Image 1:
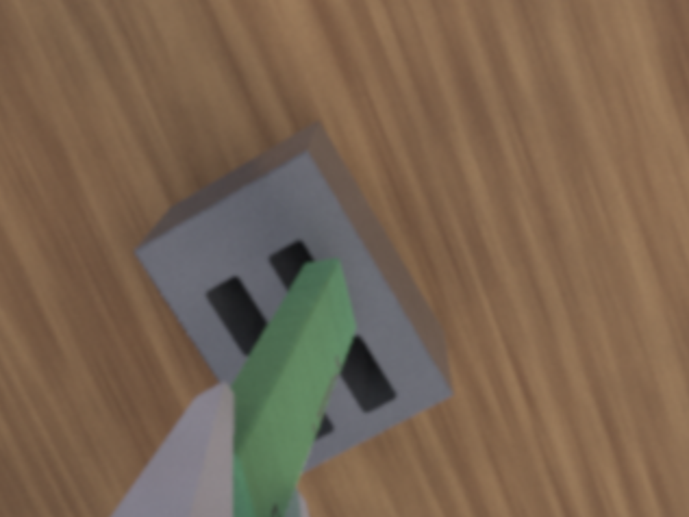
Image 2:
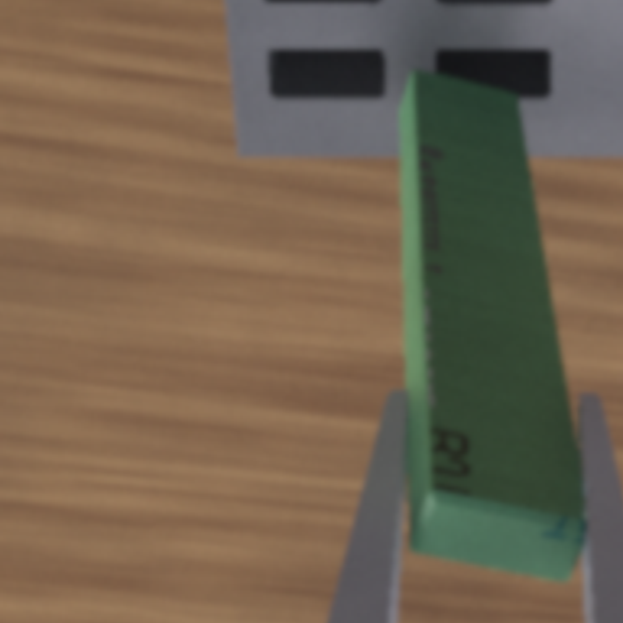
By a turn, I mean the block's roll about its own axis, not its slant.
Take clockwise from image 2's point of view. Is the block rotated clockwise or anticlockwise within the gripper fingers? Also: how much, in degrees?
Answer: 16.7 degrees clockwise
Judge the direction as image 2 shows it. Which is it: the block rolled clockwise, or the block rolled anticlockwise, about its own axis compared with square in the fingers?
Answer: Clockwise
